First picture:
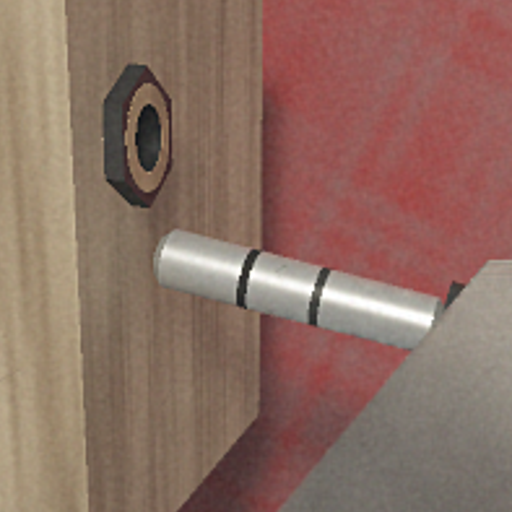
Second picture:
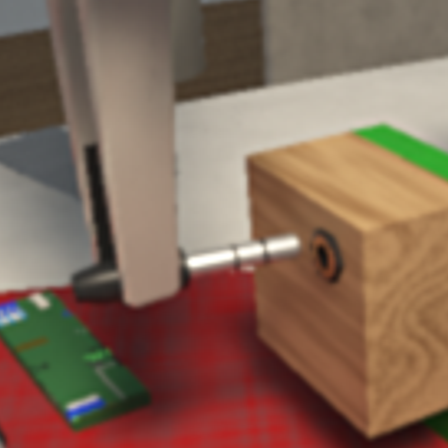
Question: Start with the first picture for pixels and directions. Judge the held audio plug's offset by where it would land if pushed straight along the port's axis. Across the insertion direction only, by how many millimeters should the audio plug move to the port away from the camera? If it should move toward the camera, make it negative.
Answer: -3.5 mm

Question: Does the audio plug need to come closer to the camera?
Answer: Yes.

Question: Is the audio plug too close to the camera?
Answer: No.

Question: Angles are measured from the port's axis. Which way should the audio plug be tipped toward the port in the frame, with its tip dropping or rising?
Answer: dropping

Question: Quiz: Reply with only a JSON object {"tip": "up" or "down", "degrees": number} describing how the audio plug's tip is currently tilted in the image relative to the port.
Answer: {"tip": "up", "degrees": 9}

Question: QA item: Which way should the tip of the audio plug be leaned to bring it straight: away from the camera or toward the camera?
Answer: The tip should be leaned 2° away from the camera.

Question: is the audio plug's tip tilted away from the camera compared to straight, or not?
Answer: no

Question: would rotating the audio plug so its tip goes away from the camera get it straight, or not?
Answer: yes

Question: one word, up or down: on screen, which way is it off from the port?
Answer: down
